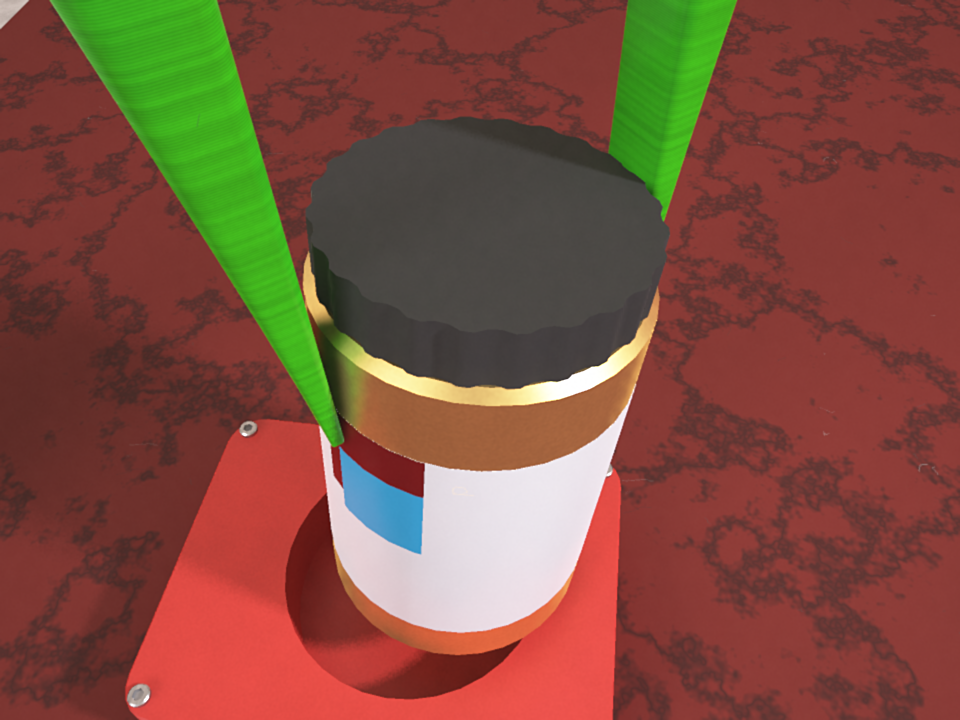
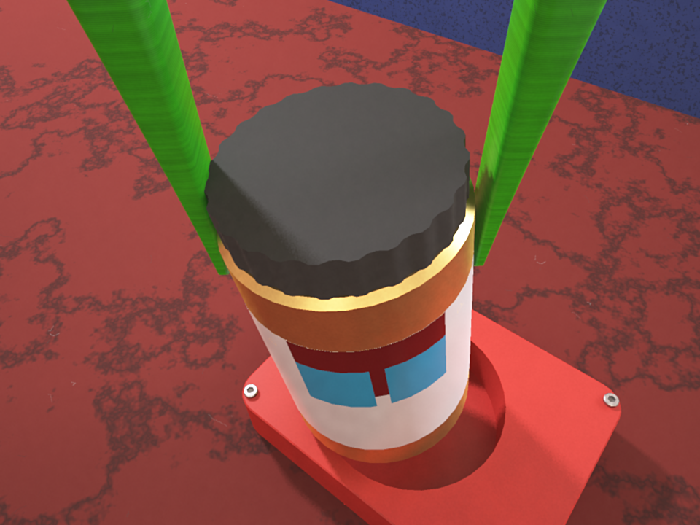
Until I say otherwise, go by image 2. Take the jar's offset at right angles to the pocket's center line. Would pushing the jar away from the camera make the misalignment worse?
Yes
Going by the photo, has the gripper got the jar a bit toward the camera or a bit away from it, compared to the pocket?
A bit away from the camera, 1.4 mm.
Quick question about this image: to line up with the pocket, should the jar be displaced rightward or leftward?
It should be displaced rightward.
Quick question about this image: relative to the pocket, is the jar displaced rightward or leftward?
It's displaced leftward.
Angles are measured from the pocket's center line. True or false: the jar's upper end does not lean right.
true
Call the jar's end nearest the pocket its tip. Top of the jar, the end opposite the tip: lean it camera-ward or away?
Away
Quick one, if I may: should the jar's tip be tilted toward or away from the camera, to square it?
Toward
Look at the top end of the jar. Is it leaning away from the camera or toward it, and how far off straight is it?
Toward the camera, 2 degrees
